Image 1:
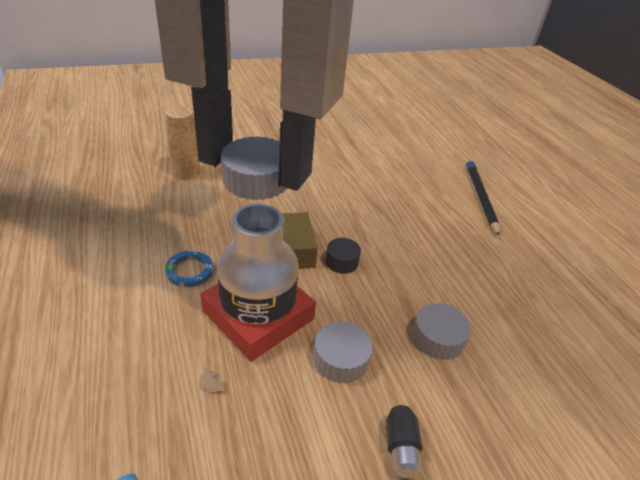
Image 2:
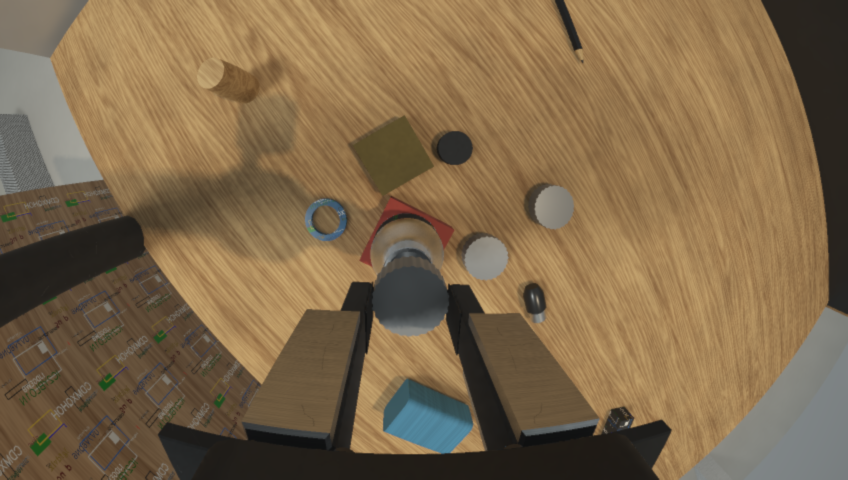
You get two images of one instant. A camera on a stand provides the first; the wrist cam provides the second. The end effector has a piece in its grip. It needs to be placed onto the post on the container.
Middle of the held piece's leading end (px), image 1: [257, 179]
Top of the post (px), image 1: [258, 218]
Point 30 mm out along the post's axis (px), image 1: [257, 177]
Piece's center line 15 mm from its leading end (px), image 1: [256, 156]
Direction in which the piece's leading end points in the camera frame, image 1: [-0.07, 0.73, 0.68]
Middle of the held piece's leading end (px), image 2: [409, 290]
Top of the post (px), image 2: [408, 272]
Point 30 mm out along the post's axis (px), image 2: [409, 288]
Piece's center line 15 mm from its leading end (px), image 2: [410, 301]
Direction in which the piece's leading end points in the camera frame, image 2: [-0.07, -0.25, 0.97]
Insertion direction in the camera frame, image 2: [-0.07, -0.21, 0.97]
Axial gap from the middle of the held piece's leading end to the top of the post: 29.2 mm
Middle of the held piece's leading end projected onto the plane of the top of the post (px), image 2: [408, 273]
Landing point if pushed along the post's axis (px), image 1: [257, 219]

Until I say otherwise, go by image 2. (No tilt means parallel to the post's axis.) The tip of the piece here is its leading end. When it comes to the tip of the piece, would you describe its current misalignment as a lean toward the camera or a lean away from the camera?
Toward
